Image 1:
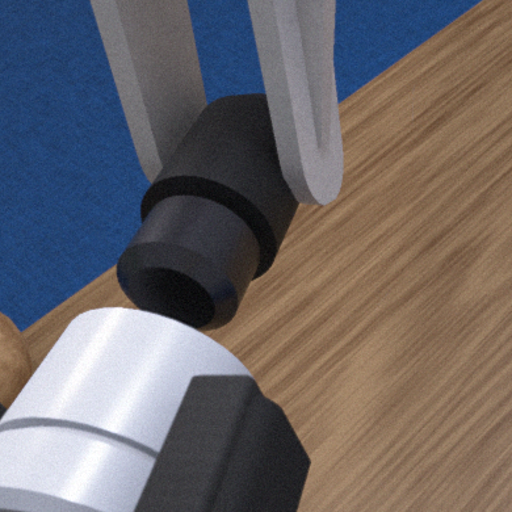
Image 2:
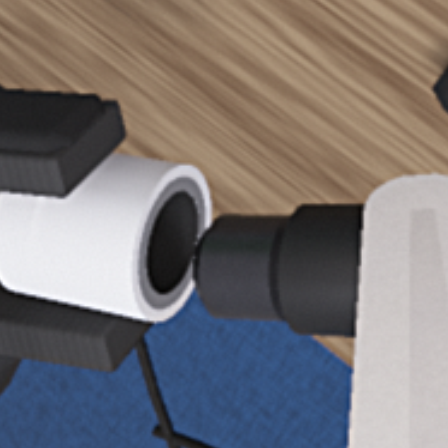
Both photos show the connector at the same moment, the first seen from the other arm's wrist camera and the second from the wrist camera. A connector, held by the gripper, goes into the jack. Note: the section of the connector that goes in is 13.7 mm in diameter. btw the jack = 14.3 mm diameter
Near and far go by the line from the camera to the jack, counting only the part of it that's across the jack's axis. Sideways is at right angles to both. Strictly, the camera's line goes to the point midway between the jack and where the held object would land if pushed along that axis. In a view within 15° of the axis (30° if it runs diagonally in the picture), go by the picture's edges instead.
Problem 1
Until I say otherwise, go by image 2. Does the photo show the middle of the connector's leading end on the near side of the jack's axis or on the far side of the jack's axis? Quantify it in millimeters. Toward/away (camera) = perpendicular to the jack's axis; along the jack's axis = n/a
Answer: Near side, 3.8 mm
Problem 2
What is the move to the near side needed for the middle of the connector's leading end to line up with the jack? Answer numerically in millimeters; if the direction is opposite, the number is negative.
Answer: -3.8
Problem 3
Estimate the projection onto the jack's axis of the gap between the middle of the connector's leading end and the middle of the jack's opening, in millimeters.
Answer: 8.2 mm
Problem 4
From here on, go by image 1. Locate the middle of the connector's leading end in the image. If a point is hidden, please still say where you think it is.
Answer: [172, 299]
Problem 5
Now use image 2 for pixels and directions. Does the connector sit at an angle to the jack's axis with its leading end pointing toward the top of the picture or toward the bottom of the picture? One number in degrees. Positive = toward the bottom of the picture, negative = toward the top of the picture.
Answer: 8.3
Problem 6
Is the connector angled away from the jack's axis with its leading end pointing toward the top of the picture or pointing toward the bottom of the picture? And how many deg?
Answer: Down, 8.3°
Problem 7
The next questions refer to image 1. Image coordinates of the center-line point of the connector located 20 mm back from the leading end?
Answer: [223, 208]
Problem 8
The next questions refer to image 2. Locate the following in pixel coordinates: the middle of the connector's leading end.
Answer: [209, 265]
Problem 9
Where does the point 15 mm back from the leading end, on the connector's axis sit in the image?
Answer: [311, 268]
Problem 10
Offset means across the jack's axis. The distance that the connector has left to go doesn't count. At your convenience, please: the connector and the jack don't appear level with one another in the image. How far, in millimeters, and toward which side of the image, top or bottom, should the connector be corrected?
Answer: Toward the top, 2.0 mm
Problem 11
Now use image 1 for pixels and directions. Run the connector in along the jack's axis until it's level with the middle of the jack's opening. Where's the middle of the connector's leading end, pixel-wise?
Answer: [141, 349]
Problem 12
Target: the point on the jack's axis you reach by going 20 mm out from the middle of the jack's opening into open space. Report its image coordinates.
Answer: [232, 262]
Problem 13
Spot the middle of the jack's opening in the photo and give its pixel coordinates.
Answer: [167, 374]
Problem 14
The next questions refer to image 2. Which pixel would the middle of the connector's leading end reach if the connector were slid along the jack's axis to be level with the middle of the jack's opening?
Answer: [156, 254]
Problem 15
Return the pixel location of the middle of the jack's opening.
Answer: [173, 242]
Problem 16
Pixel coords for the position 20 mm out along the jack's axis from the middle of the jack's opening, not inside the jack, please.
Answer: [302, 267]
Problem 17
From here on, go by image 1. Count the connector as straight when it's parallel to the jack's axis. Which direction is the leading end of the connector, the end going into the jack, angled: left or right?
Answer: right
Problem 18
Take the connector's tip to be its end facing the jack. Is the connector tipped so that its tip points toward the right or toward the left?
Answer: Its tip points toward the right.
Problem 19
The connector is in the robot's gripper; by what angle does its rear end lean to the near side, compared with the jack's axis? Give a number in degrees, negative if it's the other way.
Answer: -8.1
